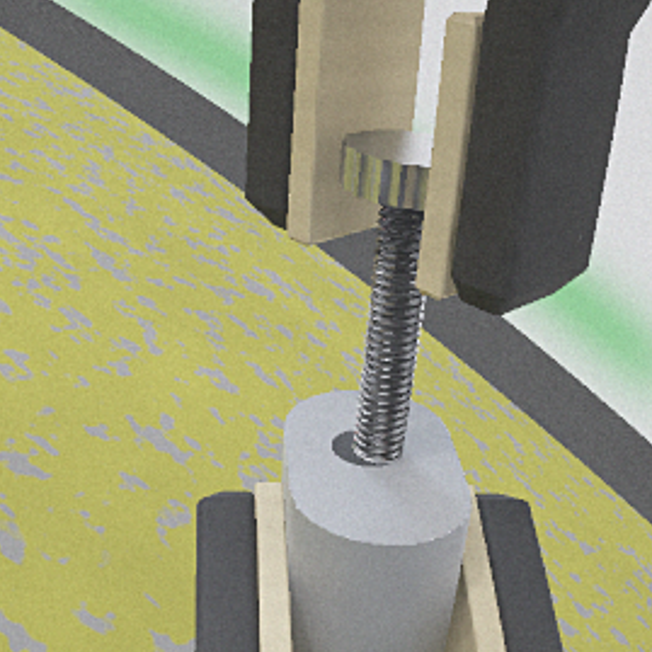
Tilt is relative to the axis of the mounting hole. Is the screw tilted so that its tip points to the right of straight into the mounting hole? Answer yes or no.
no
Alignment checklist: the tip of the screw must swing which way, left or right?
right
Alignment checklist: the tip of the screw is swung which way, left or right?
left
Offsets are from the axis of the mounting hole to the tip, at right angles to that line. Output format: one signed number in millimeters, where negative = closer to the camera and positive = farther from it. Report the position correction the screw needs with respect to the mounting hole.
0.8
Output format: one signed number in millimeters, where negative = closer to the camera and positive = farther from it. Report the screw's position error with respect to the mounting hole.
-0.8
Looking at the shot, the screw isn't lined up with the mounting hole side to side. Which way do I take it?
Left
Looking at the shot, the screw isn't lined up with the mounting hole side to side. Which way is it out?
Right
